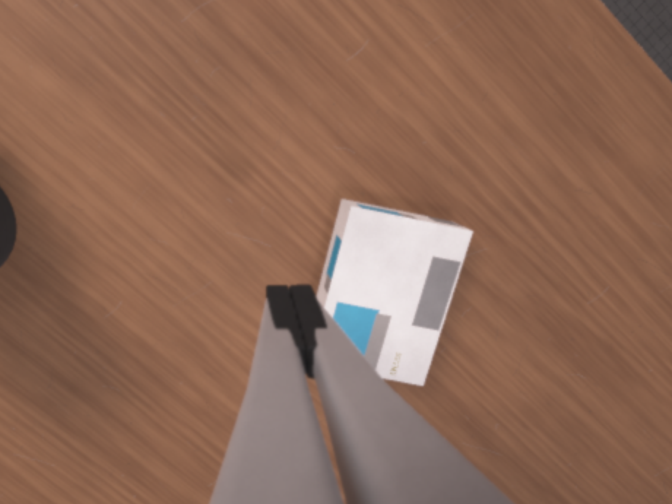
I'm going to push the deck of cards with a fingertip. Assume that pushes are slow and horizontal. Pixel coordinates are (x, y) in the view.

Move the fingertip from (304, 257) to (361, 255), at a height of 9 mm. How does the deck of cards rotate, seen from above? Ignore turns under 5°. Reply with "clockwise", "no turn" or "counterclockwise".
clockwise
